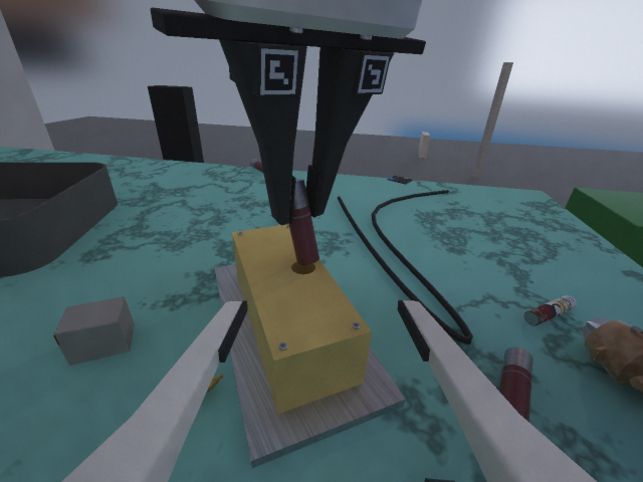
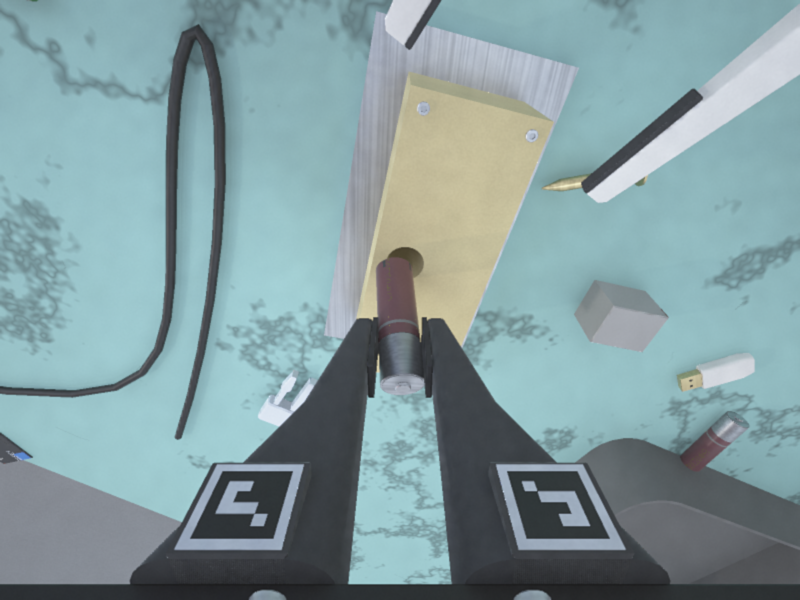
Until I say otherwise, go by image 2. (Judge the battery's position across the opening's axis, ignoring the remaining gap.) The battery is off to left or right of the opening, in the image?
Left
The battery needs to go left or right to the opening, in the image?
Right
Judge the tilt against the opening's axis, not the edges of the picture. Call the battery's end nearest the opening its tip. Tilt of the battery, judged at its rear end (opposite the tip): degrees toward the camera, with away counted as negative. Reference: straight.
-16°
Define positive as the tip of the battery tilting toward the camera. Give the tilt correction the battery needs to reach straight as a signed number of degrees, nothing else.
-16
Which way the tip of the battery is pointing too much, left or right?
It points too much to the left.
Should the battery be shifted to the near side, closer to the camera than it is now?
Yes
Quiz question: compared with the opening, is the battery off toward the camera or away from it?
Away from it
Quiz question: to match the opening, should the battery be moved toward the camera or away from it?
Toward it
